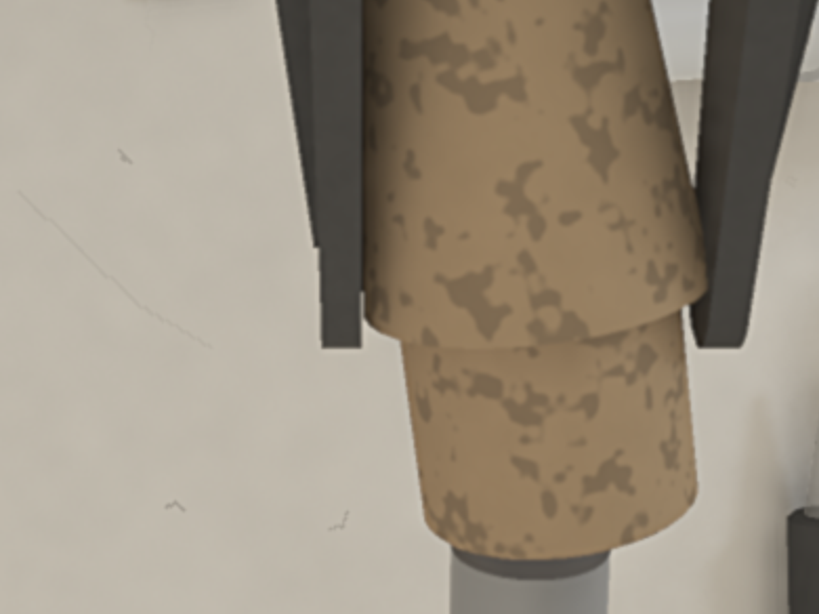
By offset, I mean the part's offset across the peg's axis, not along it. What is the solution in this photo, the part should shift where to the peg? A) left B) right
A

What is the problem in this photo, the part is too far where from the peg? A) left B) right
B

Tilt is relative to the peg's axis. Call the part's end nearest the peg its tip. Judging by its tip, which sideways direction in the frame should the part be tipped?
Left

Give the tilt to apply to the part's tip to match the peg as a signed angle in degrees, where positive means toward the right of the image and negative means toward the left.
-7.8°

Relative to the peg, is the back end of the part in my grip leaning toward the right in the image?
No
